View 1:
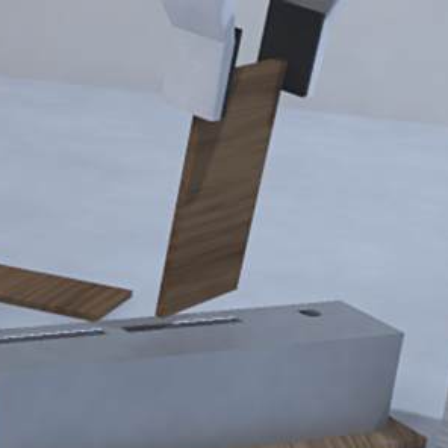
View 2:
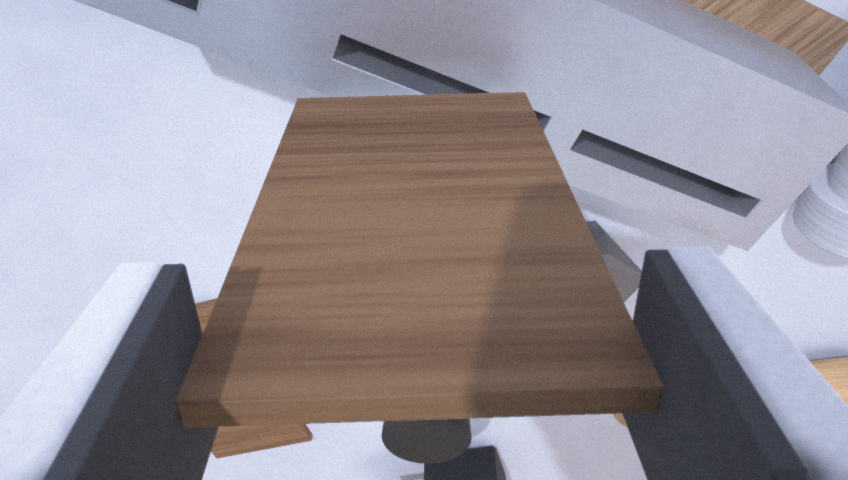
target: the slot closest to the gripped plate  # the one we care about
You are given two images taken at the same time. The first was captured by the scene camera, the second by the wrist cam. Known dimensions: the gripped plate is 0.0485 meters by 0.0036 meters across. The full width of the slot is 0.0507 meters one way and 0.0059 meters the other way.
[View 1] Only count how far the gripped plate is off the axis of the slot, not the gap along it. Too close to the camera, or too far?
Too far.

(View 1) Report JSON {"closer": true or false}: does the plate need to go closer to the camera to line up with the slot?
{"closer": true}

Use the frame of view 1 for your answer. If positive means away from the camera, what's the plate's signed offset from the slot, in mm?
+5.6 mm

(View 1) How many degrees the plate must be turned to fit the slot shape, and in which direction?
23° clockwise

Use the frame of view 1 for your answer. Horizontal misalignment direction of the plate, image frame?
right

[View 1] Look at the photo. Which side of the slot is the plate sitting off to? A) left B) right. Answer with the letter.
B

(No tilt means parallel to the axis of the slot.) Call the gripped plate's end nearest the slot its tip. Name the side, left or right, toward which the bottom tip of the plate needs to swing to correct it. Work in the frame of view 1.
right

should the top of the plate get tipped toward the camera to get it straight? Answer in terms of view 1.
no
